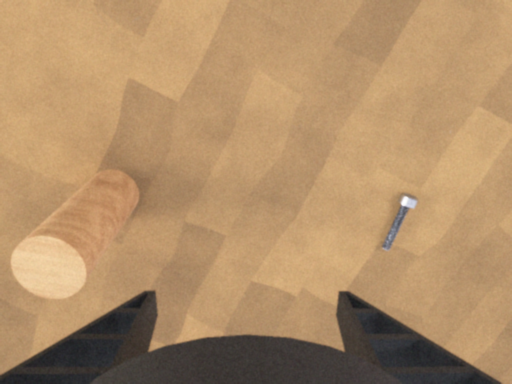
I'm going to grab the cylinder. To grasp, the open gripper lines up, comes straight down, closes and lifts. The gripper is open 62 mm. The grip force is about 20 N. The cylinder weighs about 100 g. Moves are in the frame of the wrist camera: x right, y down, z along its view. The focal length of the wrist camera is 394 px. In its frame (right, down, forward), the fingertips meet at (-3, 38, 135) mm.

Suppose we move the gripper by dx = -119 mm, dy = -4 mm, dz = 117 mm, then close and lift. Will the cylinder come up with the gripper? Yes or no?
Yes

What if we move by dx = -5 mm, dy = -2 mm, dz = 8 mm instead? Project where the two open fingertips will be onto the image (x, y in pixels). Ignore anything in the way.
(147, 290) and (318, 291)

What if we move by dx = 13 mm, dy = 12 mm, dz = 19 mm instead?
(202, 318) and (360, 319)

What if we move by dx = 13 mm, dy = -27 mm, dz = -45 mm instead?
(162, 240) and (433, 241)
